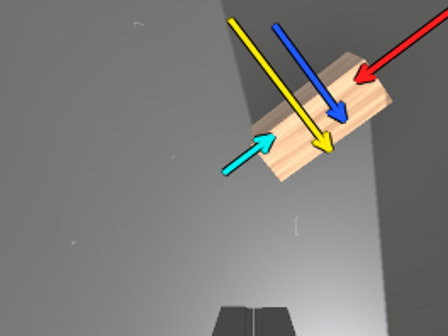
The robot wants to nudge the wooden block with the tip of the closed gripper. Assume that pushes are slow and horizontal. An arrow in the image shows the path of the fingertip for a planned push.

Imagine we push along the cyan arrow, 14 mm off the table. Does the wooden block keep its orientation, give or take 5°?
Yes
